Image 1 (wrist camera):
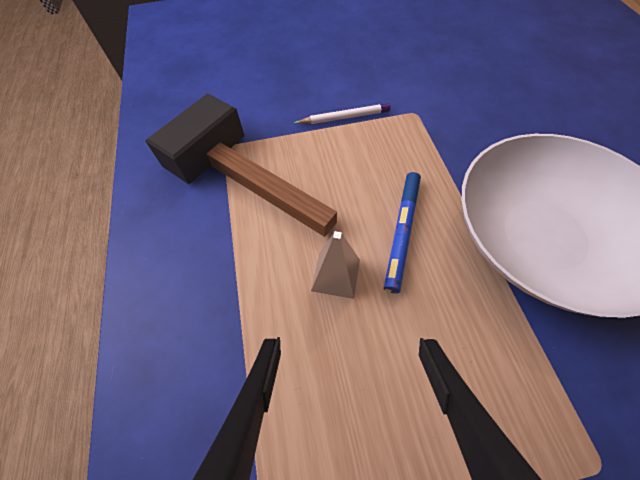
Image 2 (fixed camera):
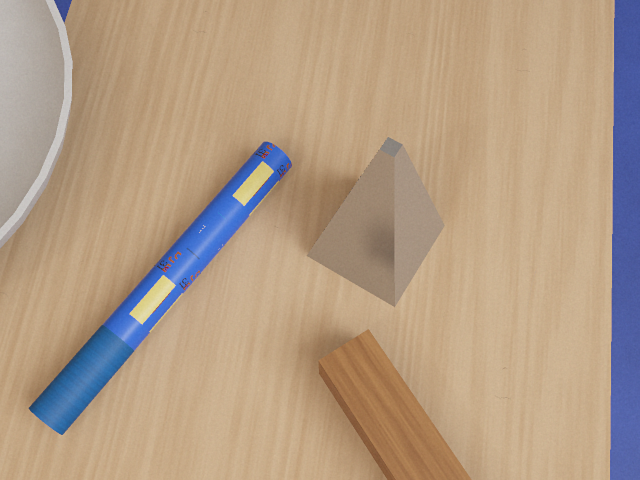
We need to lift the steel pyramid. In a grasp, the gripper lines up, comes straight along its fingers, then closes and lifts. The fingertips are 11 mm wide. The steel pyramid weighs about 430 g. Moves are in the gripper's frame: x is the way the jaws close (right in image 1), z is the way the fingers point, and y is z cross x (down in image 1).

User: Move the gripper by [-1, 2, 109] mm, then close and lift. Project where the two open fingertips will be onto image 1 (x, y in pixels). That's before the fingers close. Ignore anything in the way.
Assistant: [297, 272] and [383, 272]

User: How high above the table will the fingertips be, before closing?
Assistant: 47 mm

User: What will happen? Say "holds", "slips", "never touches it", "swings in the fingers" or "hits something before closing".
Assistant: never touches it

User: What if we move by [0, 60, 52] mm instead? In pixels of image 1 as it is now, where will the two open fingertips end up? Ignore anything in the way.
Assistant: [294, 376] and [394, 377]

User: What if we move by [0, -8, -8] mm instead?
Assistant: [277, 340] and [424, 341]

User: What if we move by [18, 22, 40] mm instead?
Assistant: [318, 339] and [428, 340]

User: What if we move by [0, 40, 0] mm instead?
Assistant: [283, 409] and [413, 410]
